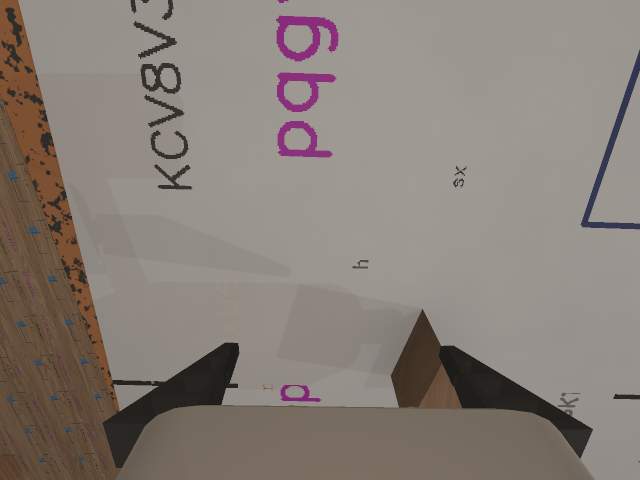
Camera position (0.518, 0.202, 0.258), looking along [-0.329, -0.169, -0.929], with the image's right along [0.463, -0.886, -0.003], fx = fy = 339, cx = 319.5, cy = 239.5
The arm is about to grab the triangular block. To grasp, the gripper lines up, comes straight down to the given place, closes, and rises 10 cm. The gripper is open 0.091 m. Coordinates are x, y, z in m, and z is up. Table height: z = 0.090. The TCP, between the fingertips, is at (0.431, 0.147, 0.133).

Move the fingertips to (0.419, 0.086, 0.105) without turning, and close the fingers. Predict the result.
It's held firmly, and lifts cleanly.

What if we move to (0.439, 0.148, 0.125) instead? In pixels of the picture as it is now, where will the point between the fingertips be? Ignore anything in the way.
(344, 324)

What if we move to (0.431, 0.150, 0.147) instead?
(334, 369)

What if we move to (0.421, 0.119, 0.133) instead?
(380, 385)

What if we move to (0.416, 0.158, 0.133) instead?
(302, 363)
